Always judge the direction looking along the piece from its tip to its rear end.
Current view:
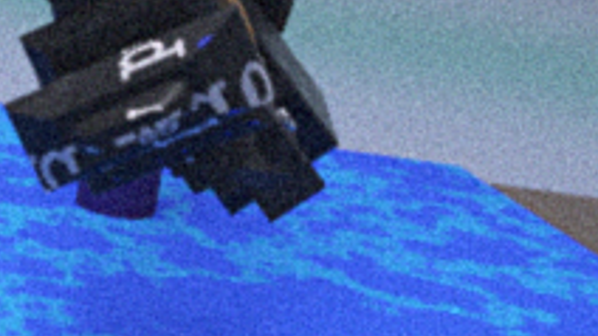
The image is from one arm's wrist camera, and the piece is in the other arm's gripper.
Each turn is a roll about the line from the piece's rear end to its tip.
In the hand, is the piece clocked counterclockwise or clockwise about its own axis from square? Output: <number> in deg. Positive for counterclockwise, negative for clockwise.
-12
